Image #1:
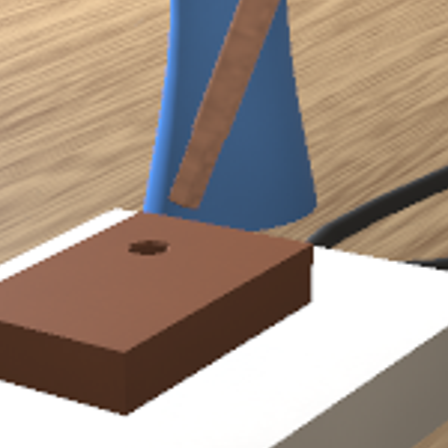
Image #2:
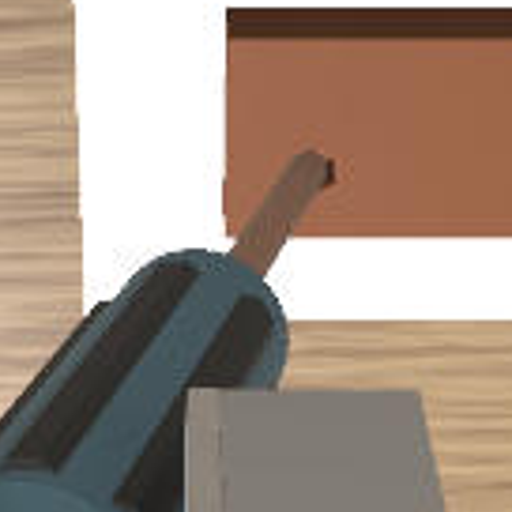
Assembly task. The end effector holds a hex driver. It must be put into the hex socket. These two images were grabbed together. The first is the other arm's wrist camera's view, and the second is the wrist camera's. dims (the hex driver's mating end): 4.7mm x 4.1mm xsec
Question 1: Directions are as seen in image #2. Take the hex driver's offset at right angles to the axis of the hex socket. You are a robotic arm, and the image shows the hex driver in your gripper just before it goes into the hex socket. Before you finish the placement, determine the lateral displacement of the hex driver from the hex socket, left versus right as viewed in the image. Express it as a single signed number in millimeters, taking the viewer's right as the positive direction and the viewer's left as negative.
-0.8 mm
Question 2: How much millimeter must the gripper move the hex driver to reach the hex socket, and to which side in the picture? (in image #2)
0.8 mm to the right
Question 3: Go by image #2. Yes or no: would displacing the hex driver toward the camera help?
No
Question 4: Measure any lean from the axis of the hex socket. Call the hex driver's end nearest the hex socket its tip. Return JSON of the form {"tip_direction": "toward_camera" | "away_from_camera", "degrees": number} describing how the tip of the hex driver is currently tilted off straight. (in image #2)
{"tip_direction": "away_from_camera", "degrees": 17.8}
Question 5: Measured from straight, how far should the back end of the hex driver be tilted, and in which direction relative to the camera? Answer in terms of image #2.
17.8°, away from the camera
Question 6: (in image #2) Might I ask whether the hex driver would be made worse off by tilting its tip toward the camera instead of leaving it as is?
No
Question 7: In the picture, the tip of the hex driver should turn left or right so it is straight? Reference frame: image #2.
left
